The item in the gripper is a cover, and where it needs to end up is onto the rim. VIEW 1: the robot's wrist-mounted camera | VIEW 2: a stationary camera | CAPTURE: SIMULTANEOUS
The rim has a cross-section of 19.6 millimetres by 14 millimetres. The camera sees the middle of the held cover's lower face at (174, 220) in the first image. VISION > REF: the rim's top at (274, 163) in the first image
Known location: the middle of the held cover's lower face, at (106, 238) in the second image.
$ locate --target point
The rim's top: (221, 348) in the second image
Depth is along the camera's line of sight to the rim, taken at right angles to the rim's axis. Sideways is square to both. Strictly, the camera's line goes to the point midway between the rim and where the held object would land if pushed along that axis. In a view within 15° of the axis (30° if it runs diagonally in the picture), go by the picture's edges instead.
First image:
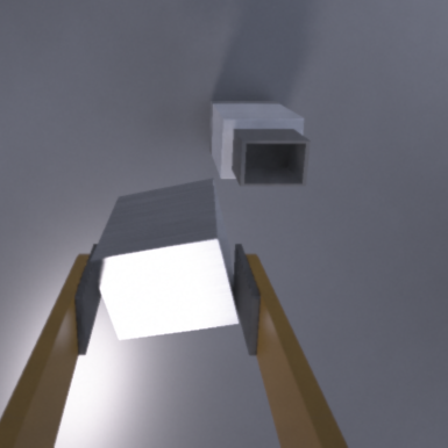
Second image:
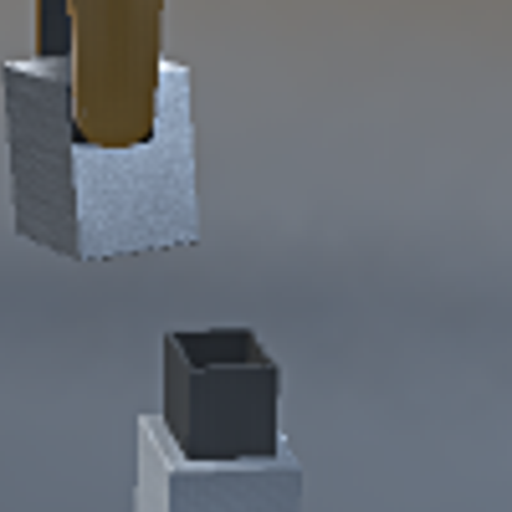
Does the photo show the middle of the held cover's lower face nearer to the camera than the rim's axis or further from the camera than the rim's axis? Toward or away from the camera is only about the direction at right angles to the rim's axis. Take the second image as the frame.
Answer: Further
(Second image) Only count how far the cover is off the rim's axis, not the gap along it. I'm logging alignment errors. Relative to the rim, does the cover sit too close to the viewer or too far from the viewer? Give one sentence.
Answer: It sits too far from the viewer.
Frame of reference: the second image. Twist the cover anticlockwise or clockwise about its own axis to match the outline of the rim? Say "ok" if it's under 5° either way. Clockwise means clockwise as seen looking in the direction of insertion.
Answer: Clockwise
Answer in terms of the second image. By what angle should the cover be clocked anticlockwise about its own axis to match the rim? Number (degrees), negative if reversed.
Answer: -14.4
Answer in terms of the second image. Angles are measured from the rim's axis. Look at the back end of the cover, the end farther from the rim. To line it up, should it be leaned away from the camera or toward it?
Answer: Toward it
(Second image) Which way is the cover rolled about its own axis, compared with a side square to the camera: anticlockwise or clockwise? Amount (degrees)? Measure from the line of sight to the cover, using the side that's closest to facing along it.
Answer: Anticlockwise, 23.5°
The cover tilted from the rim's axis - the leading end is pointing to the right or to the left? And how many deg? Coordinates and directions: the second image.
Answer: Right, 5.2°
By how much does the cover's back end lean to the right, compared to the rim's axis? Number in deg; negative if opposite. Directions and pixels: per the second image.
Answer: -5.2
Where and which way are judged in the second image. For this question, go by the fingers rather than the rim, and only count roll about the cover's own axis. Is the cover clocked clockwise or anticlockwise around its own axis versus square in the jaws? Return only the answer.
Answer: Anticlockwise
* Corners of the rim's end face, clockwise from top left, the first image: (242, 140), (310, 140), (306, 186), (240, 186)
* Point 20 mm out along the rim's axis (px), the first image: (297, 190)
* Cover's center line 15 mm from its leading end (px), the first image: (170, 253)
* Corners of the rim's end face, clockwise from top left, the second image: (165, 330), (251, 327), (278, 366), (189, 370)
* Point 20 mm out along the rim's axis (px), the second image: (224, 225)
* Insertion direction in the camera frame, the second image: [-0.02, 0.93, 0.38]
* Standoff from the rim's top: 1.0 cm
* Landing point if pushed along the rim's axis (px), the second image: (105, 295)
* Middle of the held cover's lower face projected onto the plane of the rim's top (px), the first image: (173, 205)
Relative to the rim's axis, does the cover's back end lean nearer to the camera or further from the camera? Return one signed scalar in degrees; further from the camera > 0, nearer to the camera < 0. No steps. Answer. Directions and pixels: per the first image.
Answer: +2.2
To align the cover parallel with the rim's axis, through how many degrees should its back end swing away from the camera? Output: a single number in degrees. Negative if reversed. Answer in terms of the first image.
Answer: -2.2
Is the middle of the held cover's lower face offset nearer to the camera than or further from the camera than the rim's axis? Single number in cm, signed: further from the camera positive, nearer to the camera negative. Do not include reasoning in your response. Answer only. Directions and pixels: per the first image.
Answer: +0.1
